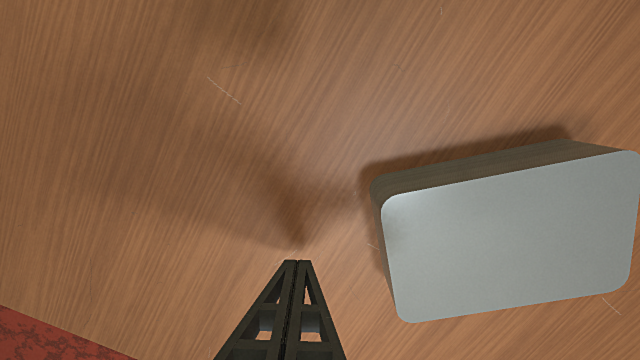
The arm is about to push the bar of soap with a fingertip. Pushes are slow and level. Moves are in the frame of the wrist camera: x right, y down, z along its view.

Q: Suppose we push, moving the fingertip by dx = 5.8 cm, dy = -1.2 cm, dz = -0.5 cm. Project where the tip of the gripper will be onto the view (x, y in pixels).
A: [432, 242]

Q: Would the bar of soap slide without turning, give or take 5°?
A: Yes.

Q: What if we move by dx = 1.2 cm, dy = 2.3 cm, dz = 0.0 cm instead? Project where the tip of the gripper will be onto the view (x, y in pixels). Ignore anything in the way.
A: [324, 319]

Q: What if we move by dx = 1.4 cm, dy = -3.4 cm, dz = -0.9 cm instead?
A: [330, 191]

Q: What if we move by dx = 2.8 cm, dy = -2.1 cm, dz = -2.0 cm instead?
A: [370, 228]

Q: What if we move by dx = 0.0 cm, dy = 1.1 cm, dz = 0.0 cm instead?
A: [297, 291]
